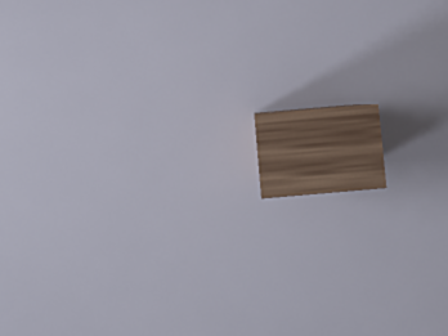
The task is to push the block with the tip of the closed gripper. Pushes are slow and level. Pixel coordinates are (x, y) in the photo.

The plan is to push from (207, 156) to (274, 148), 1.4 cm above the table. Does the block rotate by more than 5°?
No
